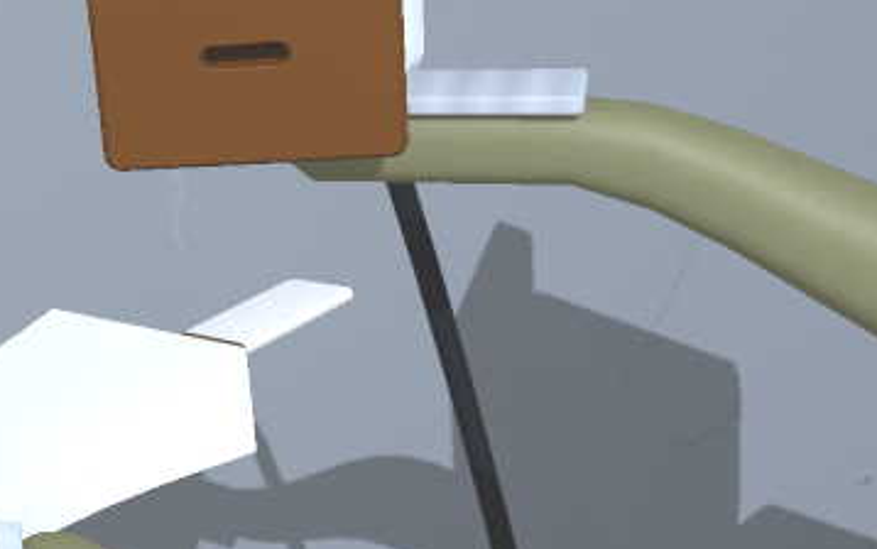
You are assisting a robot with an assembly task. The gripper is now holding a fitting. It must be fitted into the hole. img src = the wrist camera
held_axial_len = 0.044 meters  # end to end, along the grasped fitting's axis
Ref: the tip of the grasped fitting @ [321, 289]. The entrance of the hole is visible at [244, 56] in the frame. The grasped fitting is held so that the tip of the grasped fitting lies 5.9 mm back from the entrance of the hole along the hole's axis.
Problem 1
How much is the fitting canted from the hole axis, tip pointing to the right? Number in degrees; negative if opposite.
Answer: 34.9
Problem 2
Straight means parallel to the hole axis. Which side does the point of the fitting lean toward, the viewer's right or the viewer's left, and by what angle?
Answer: The viewer's right, 34.9°
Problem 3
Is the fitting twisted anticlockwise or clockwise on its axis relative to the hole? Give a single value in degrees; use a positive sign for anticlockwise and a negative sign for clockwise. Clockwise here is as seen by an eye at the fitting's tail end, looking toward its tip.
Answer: 3.9
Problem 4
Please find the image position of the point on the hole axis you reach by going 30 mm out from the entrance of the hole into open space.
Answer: [212, 287]
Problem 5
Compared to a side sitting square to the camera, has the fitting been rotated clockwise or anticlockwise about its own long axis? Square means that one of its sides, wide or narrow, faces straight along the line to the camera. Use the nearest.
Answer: Clockwise
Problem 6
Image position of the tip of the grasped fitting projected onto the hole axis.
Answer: [239, 92]
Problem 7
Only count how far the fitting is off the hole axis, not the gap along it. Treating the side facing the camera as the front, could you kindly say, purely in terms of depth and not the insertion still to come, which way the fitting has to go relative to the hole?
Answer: Toward the front
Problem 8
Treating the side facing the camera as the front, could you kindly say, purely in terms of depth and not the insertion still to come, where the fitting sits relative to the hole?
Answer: Behind it
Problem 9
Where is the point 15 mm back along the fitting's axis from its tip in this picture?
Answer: [151, 376]
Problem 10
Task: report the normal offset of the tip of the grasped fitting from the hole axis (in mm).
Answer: 13.0
